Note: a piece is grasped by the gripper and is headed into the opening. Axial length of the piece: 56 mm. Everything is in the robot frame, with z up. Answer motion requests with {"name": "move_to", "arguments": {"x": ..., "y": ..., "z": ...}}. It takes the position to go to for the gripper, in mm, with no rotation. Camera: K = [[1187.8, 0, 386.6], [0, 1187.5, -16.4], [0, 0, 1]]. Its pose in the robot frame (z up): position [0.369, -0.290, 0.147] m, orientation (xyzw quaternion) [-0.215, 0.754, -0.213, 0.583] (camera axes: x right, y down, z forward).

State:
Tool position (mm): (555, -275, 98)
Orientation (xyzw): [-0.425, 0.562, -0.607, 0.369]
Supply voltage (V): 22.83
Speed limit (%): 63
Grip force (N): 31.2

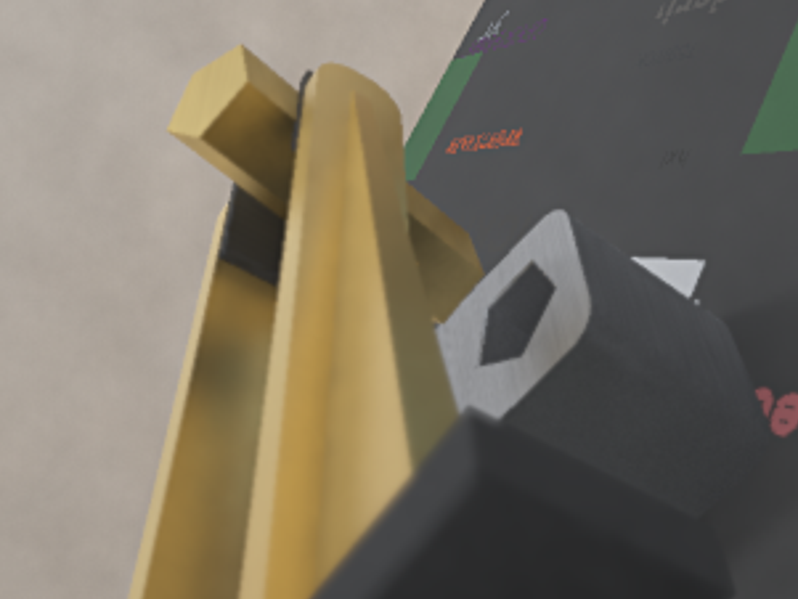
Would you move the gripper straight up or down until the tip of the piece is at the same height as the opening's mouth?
{"name": "move_to", "arguments": {"x": 555, "y": -275, "z": 86}}

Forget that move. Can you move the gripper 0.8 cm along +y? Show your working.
Now at (555, -275, 98)
Move by (0, 8, 0)
x: 555 + 0 = 555
y: -275 + 8 = -267
z: 98 + 0 = 98
=> {"name": "move_to", "arguments": {"x": 555, "y": -267, "z": 98}}
